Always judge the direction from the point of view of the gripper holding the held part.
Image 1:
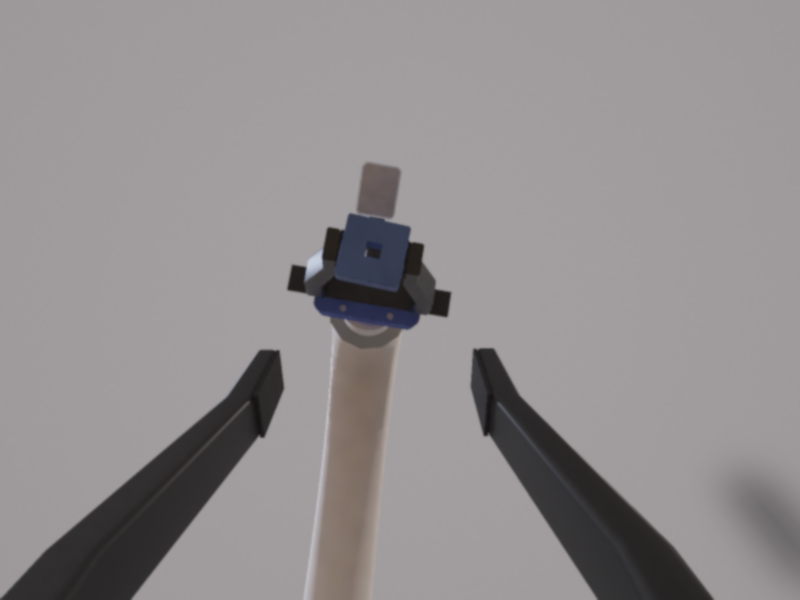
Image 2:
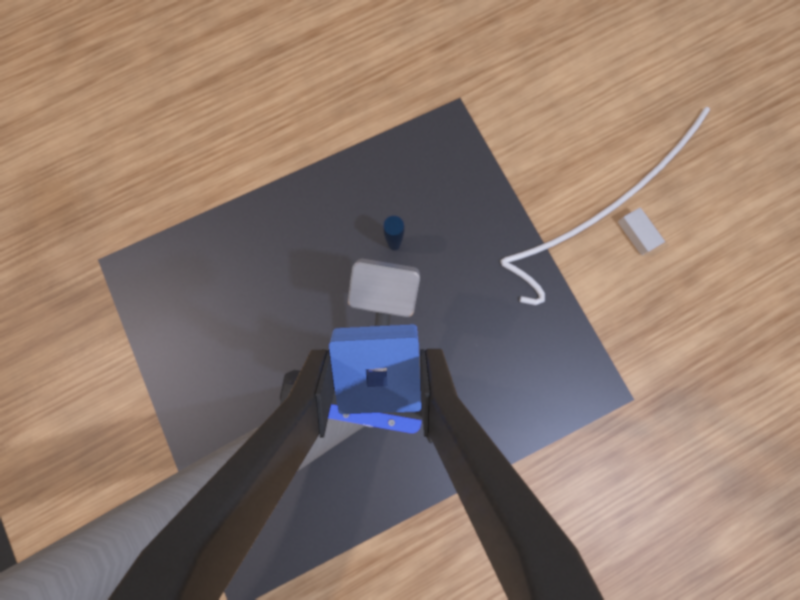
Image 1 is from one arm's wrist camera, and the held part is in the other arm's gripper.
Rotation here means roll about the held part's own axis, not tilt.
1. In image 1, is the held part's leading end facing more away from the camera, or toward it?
Toward

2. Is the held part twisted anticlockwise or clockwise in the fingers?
Anticlockwise

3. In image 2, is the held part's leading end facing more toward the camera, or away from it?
Away

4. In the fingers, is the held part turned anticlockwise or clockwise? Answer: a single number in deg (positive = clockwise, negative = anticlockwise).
-3
